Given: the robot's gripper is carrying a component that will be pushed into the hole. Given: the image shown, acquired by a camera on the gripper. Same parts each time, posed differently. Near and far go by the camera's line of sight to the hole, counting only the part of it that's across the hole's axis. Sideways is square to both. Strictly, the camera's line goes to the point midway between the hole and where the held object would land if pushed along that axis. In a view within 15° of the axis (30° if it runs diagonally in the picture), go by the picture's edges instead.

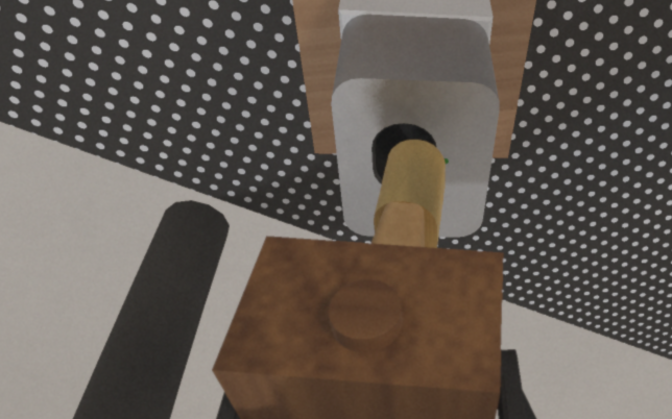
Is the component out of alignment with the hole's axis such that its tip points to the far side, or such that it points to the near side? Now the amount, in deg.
0.0°

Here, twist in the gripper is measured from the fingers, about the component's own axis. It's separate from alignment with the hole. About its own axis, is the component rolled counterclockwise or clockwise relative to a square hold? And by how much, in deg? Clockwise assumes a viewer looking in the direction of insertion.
clockwise, 2.5°

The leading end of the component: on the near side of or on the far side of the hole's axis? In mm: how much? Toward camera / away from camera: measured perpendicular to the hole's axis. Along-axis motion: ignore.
near side, 7.6 mm

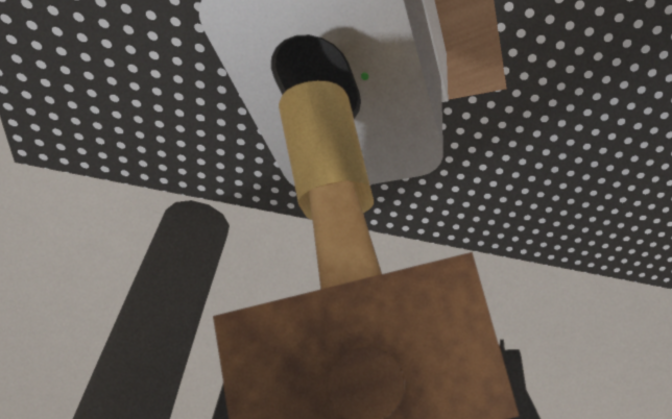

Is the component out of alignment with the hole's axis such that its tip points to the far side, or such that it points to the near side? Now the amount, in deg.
near side, 20.9°

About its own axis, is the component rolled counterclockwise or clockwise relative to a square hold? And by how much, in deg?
clockwise, 3.2°

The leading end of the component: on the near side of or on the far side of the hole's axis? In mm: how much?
near side, 2.4 mm

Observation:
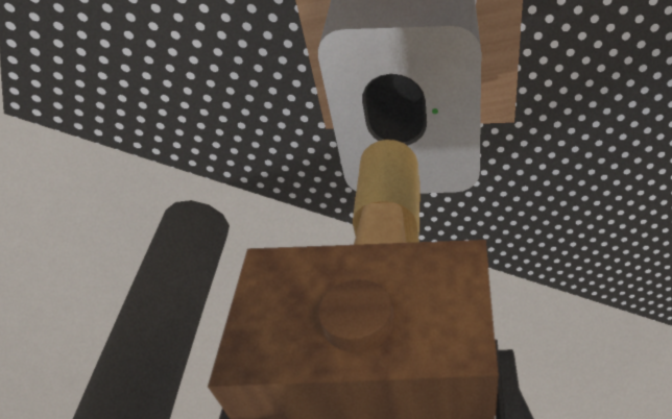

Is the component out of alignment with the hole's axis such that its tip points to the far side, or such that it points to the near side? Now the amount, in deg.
0.0°

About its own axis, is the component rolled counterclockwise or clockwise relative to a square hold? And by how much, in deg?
0.0°

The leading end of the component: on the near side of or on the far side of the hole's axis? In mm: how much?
0.0 mm

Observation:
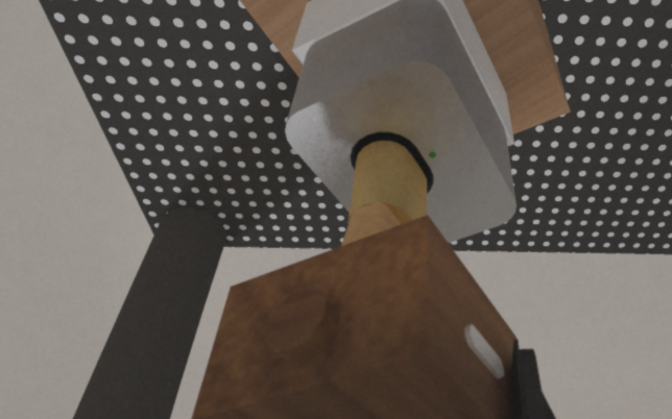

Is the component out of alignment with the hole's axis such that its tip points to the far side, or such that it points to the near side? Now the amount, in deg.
near side, 0.1°

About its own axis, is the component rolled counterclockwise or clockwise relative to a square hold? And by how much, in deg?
counterclockwise, 24.0°

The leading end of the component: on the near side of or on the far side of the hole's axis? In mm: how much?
near side, 0.6 mm

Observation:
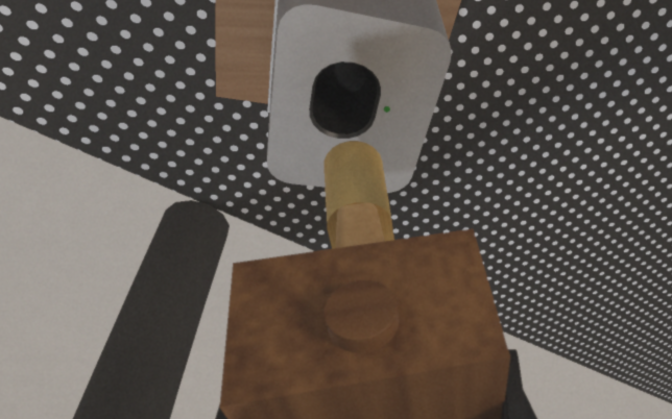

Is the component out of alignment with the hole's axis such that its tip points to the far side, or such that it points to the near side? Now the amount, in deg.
far side, 2.3°

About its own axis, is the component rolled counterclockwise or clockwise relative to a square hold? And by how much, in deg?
clockwise, 0.9°

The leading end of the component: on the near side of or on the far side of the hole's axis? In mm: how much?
far side, 7.3 mm

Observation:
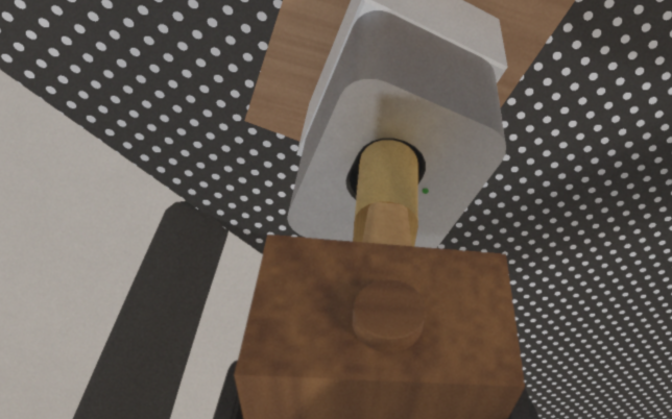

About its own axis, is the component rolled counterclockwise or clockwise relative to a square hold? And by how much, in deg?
clockwise, 11.3°

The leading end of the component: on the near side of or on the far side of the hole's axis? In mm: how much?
near side, 2.0 mm

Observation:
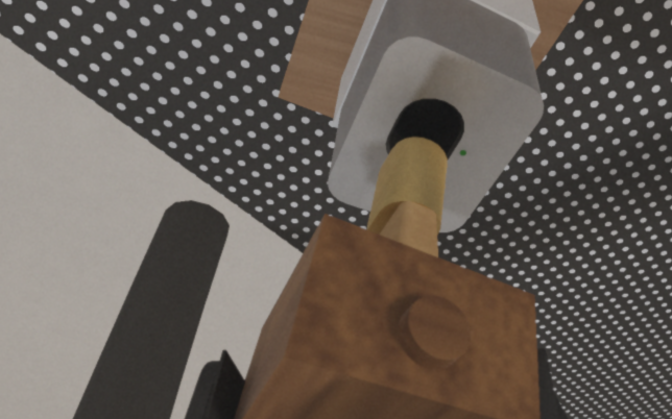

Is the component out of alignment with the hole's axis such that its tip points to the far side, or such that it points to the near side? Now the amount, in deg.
near side, 1.9°

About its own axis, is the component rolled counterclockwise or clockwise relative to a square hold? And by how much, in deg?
clockwise, 30.0°

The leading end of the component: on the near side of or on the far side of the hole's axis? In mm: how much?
far side, 1.9 mm

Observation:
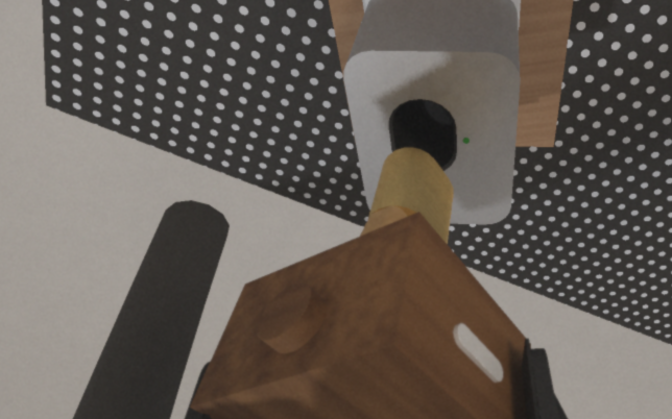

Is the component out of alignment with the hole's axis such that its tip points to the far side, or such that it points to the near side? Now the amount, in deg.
far side, 1.9°

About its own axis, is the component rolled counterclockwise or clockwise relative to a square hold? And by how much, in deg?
counterclockwise, 30.2°

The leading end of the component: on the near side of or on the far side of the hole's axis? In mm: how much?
far side, 4.6 mm
